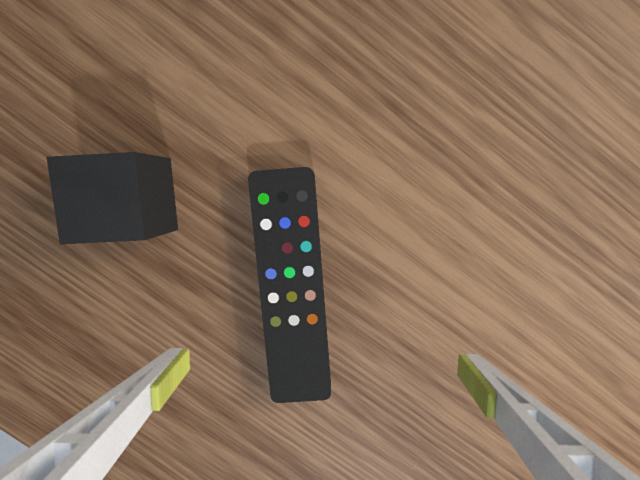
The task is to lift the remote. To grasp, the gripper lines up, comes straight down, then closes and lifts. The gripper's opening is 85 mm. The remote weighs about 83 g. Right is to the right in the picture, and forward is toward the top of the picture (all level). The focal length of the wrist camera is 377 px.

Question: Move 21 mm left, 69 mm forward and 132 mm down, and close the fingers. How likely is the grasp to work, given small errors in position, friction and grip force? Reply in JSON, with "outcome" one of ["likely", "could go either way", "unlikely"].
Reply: {"outcome": "unlikely"}
